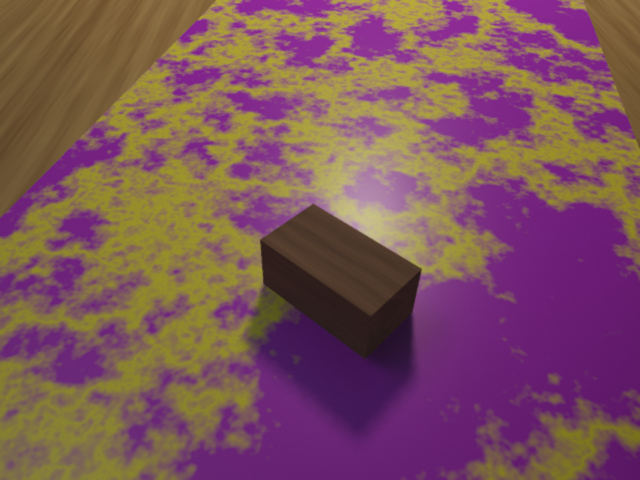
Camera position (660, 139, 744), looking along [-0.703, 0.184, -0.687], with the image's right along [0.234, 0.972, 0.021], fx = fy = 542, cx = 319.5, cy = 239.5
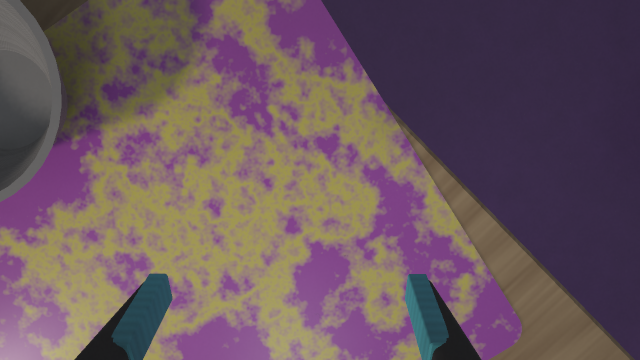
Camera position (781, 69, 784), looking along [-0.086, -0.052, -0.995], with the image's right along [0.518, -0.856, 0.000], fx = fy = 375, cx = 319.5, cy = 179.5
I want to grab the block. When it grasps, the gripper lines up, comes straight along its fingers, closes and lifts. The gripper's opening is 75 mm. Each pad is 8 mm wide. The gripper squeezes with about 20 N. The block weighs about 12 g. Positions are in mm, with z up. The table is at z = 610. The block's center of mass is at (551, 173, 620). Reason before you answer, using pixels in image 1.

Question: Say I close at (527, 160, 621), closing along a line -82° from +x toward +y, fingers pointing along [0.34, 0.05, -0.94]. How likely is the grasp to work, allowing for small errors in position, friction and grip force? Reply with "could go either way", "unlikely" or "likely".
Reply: Open fingertips: (169, 258) and (381, 205)
Their height above the table: 11 mm
Way in: clear.
The fingers overlap it by 8 mm from their tips.
They meet a corner or a slope.
That's too steep for friction to hold.
Answer: unlikely
